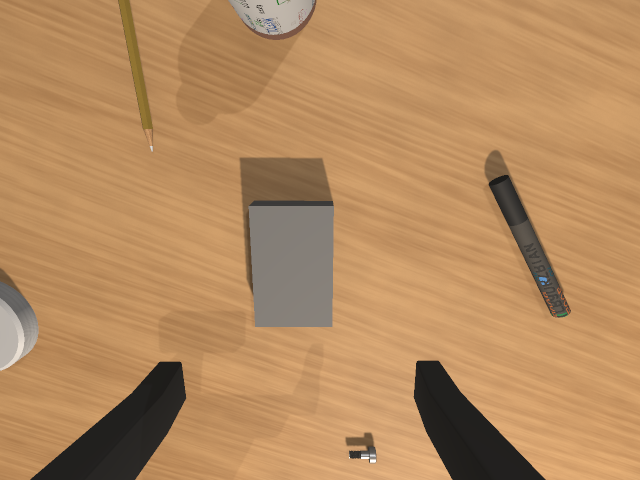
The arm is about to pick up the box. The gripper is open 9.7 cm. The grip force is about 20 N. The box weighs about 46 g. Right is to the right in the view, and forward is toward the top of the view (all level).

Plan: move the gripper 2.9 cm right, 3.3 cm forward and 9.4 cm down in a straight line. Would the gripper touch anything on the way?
No.
